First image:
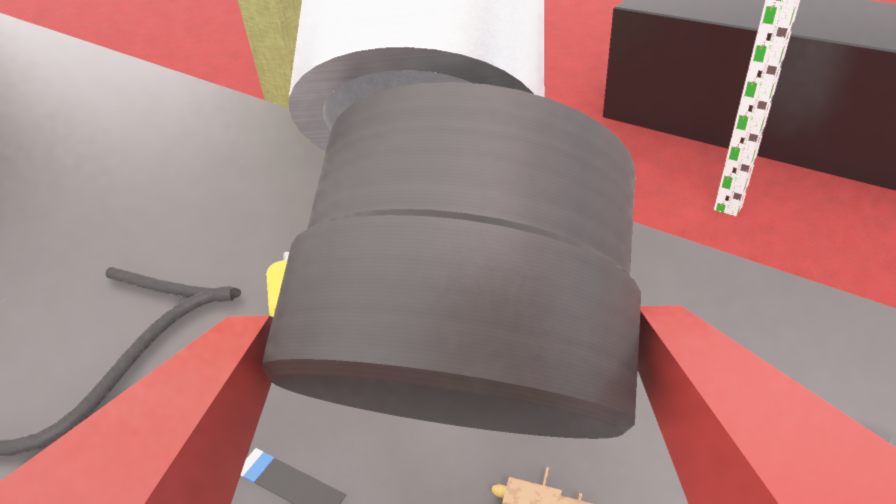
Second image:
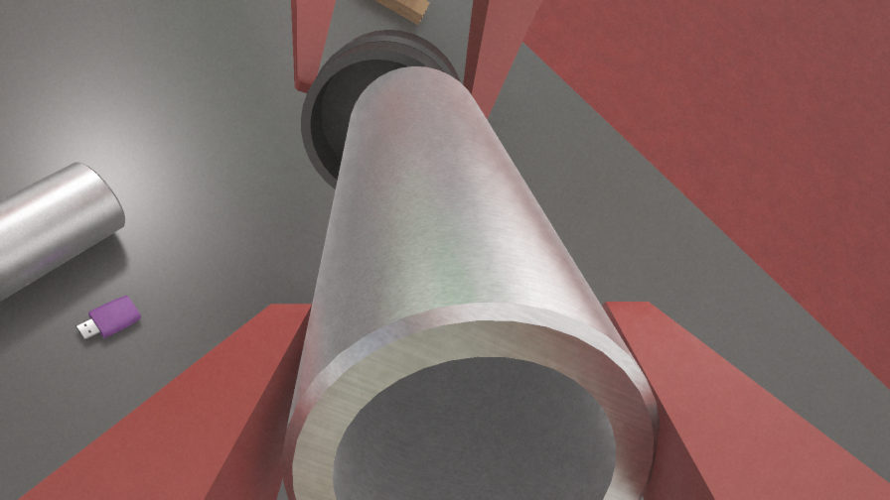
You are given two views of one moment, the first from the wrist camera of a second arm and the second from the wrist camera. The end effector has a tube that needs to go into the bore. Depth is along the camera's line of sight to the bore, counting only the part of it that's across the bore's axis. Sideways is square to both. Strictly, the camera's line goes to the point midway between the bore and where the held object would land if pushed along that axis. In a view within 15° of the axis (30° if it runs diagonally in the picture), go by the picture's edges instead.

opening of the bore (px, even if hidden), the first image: (479, 172)
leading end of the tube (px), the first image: (417, 124)
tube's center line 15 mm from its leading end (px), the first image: (422, 36)
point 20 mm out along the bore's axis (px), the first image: (495, 58)
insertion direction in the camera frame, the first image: [-0.15, 0.93, -0.33]
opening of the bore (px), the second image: (380, 131)
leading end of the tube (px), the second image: (416, 135)
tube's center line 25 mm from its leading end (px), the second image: (421, 163)
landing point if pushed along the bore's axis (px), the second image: (417, 131)
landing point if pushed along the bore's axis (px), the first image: (411, 152)

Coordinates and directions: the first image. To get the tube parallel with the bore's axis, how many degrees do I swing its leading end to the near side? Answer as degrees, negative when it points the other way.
1.1

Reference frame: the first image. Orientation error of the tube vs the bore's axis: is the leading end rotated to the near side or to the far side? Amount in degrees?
far side, 1.1°

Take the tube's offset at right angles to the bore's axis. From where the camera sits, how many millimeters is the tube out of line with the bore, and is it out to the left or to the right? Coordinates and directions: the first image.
10.0 mm, to the left

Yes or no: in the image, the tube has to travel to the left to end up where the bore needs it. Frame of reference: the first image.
No

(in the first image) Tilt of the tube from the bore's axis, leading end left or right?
right

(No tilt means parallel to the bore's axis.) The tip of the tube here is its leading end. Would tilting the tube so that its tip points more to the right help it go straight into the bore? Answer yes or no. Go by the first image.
no

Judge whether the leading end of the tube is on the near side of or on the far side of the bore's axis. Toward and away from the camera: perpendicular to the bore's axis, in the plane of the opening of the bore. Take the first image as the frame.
near side

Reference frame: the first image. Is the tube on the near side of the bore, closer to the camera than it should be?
Yes
